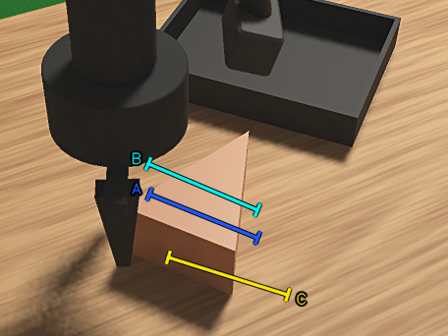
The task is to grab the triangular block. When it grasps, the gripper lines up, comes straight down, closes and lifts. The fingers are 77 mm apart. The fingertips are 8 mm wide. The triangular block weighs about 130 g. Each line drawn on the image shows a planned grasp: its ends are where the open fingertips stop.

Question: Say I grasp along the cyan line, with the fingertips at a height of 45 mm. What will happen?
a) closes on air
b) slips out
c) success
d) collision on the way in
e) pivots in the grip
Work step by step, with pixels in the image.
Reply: Open fingertips: [148, 163] and [257, 210]
Way in: clear.
Between the pads: nothing. They close 4 mm short of it.
Answer: a
